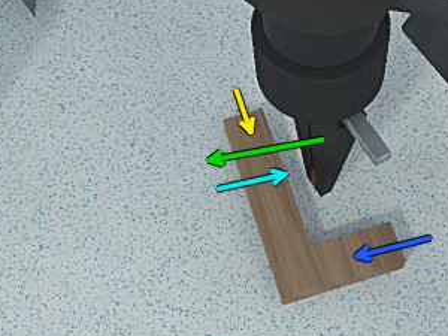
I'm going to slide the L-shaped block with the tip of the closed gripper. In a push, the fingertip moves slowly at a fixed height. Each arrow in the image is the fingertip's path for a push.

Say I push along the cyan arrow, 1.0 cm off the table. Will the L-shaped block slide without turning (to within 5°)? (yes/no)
no
